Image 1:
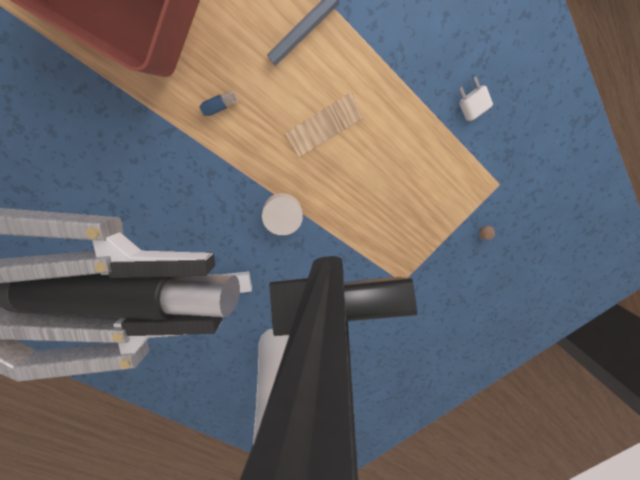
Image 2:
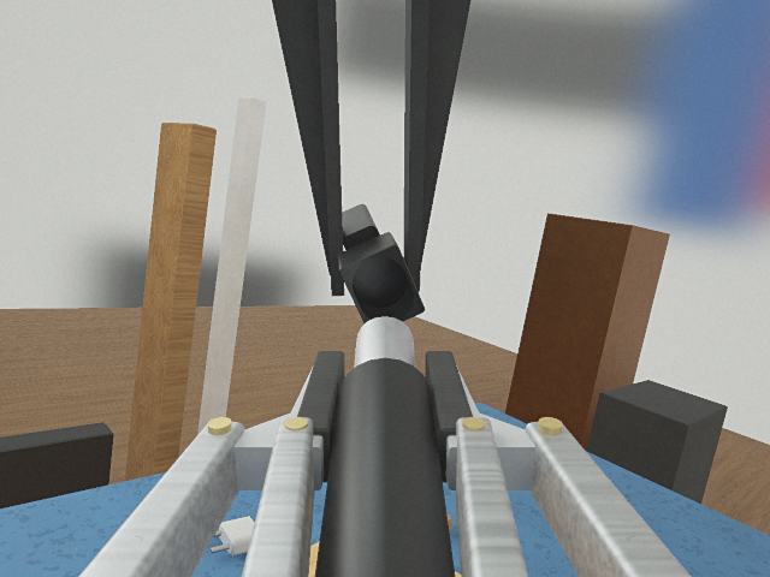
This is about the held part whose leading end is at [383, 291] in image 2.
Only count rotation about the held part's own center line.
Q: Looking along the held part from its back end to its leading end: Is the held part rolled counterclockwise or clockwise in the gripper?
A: clockwise
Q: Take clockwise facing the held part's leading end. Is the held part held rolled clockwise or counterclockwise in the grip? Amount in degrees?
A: 23° counterclockwise
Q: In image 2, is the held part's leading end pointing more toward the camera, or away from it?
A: toward
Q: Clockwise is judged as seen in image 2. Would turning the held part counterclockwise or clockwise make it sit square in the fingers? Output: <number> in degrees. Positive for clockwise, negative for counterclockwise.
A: 23
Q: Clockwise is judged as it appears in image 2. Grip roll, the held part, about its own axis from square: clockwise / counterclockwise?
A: counterclockwise
